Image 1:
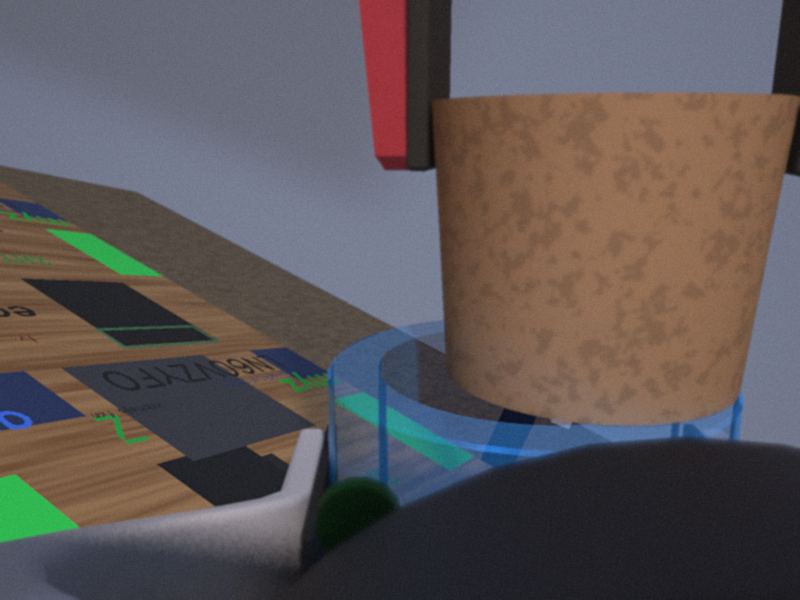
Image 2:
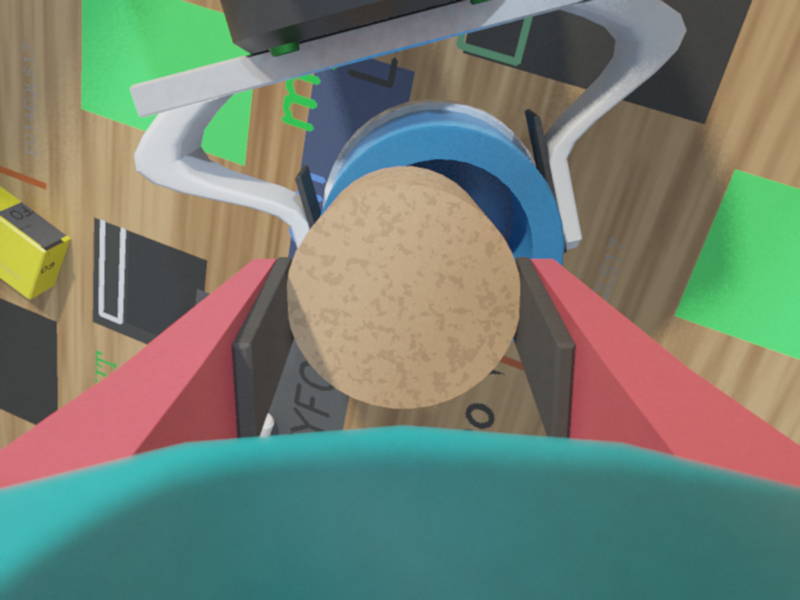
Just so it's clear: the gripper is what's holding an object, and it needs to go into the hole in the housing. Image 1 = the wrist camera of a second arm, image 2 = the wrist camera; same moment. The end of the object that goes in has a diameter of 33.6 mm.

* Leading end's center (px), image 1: (586, 369)
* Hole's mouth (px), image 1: (525, 366)
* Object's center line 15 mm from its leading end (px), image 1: (594, 237)
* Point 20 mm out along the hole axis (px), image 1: (533, 191)
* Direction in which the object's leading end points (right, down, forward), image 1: [0.00, 0.97, 0.24]
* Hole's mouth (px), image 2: (440, 251)
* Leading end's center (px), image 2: (403, 252)
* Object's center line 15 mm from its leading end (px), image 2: (403, 275)
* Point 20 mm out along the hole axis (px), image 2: (445, 282)
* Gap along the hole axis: 0.1 mm
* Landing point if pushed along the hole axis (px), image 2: (403, 252)
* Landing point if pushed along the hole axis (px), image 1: (585, 370)

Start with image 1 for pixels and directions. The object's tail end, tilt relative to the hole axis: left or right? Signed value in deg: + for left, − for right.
0

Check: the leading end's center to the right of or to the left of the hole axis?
Right

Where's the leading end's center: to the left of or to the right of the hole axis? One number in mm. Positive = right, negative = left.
6.8
